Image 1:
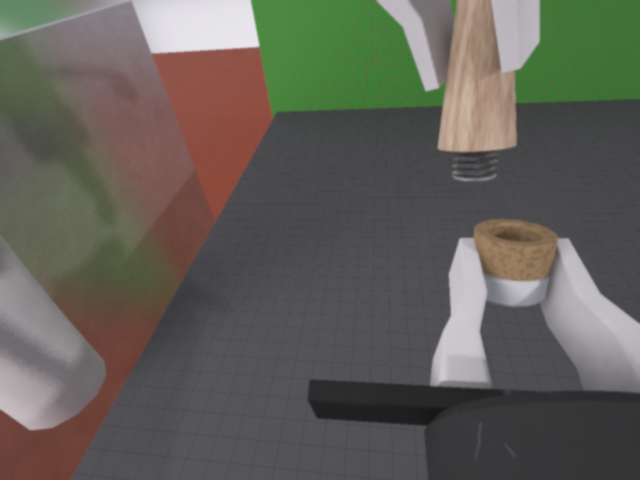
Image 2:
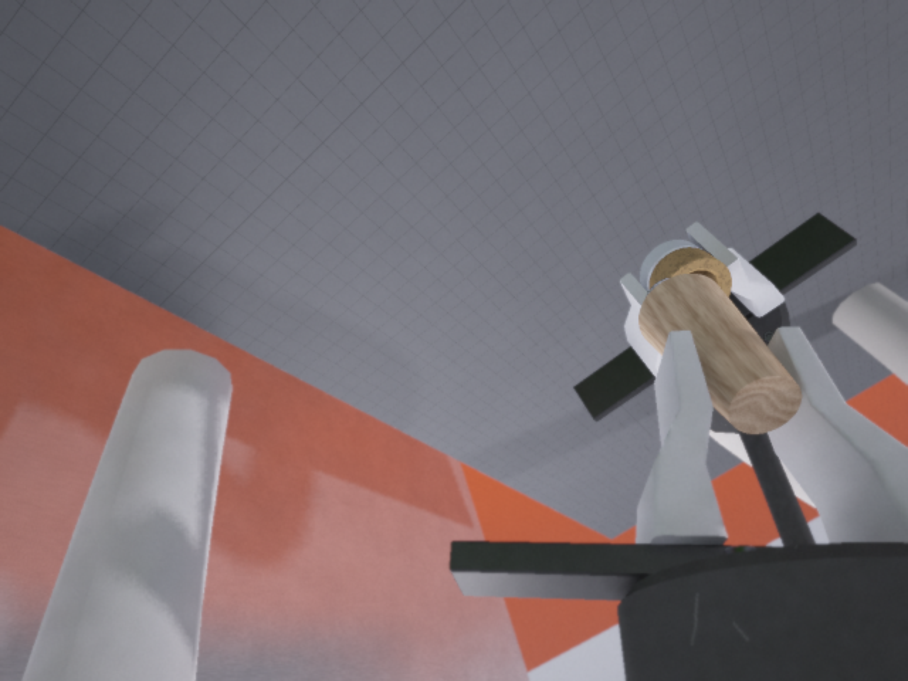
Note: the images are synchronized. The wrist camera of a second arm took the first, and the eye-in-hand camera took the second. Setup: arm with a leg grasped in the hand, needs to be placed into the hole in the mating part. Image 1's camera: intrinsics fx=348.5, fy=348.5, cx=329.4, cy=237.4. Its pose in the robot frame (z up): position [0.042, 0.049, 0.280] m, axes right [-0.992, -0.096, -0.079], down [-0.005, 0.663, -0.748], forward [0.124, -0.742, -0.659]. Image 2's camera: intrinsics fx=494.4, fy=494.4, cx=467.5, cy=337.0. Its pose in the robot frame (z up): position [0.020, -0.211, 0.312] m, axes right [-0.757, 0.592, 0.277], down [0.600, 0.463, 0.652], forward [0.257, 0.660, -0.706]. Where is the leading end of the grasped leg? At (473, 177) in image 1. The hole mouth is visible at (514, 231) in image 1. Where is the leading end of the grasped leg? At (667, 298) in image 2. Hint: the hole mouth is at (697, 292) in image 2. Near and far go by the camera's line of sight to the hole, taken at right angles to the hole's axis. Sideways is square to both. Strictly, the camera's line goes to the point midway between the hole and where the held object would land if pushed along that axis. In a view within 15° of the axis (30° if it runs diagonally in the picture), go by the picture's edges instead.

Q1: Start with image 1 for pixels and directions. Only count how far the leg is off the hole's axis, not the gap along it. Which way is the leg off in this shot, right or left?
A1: It's off to the left.
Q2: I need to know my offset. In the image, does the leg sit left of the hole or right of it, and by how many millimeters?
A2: Left of it, 16 mm
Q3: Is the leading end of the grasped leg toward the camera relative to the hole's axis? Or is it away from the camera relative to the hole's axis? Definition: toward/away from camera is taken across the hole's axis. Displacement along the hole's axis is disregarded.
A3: away
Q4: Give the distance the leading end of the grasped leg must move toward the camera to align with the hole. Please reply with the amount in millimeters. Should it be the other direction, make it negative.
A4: 12
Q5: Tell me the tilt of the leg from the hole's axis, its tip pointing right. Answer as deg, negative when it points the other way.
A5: 3
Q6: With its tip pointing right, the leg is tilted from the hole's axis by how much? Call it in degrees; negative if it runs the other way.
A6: 3
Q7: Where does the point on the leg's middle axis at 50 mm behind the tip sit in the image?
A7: (482, 26)
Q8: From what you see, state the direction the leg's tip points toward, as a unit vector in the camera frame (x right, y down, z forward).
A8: [0.09, 0.93, 0.35]
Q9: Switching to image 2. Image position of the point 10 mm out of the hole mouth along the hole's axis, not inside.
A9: (711, 303)
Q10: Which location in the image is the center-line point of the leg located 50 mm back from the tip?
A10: (743, 381)
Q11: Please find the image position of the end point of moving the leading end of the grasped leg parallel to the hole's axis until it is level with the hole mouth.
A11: (649, 281)
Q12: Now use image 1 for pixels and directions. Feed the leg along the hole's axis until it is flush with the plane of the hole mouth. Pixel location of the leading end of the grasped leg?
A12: (469, 216)
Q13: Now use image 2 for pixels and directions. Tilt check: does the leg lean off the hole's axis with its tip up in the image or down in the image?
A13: up
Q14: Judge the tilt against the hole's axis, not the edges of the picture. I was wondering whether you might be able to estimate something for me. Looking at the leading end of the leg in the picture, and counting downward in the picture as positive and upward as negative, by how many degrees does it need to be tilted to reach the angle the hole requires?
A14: +2°
